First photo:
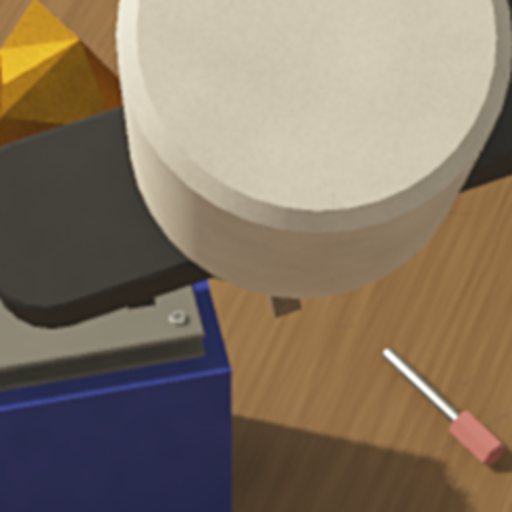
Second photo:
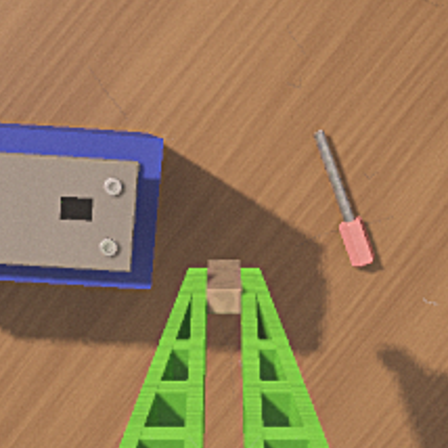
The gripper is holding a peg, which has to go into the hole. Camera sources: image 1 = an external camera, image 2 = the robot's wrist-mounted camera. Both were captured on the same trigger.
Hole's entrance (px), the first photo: (140, 299)
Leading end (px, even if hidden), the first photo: (285, 306)
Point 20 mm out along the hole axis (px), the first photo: (138, 248)
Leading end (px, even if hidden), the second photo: (223, 270)
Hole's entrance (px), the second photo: (76, 209)
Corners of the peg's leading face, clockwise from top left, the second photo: (210, 261), (237, 261), (237, 278), (210, 278)
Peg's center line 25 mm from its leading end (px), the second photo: (223, 296)
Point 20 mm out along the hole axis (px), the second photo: (74, 220)
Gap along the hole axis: 2.0 mm
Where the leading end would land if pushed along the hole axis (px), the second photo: (222, 268)
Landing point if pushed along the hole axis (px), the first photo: (285, 311)
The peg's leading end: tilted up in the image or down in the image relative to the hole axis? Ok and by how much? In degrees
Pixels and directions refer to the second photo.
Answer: Up, 2°
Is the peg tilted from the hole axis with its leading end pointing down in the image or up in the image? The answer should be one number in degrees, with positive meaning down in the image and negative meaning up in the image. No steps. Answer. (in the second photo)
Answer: -2
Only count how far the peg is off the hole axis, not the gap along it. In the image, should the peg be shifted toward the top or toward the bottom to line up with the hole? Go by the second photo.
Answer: Toward the top
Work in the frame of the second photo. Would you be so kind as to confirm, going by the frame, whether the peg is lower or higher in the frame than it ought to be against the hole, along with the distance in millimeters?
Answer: Lower, 14.5 mm
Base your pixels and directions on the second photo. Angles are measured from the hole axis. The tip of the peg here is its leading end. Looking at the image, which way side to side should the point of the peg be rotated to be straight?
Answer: Left
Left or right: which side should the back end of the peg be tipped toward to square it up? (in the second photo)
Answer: Right
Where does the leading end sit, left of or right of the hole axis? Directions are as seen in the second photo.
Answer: Right
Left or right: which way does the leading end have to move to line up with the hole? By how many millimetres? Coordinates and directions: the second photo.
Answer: Left, 33.0 mm
